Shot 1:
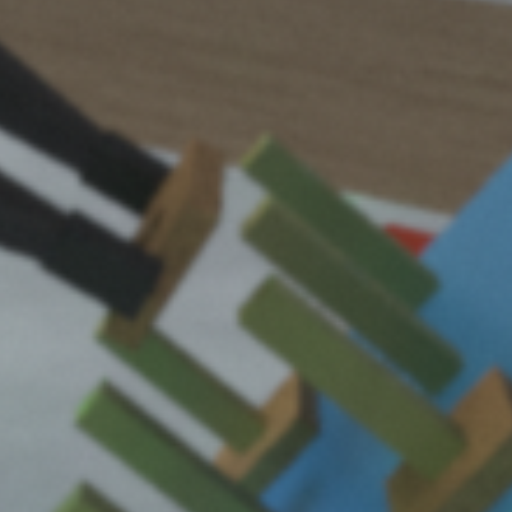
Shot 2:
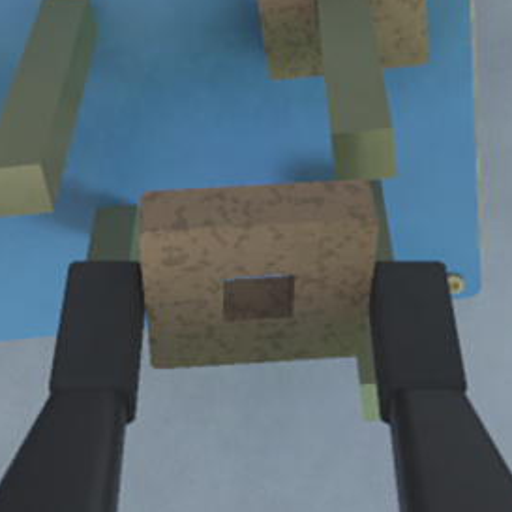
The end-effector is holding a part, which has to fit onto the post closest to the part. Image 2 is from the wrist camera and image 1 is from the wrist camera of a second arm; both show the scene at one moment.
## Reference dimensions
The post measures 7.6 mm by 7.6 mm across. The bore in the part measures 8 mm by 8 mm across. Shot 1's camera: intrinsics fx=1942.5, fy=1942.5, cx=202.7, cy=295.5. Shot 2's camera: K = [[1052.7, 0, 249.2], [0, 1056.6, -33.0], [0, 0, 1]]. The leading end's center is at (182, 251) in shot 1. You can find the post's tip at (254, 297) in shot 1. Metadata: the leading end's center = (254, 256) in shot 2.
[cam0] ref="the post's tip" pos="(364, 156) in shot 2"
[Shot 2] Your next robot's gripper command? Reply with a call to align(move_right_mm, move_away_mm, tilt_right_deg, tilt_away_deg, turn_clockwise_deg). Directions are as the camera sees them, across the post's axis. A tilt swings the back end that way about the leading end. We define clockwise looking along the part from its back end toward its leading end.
align(13.9, -5.8, -4, -10, -7)
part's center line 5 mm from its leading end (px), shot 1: (153, 236)
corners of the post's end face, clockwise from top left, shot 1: (271, 270), (272, 286), (237, 325), (237, 308)
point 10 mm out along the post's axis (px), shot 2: (372, 211)
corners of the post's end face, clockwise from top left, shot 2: (330, 134), (393, 127), (397, 177), (336, 183)
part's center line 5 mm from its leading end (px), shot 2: (258, 292)
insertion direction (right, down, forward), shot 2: [0.00, -0.47, 0.88]
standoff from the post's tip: 10 mm
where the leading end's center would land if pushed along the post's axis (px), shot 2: (254, 200)
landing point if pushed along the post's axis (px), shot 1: (232, 292)
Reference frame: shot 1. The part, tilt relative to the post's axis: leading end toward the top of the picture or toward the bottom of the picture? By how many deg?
10.5 deg up
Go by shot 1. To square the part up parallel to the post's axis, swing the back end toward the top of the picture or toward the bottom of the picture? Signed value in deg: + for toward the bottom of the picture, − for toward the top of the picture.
-10.5
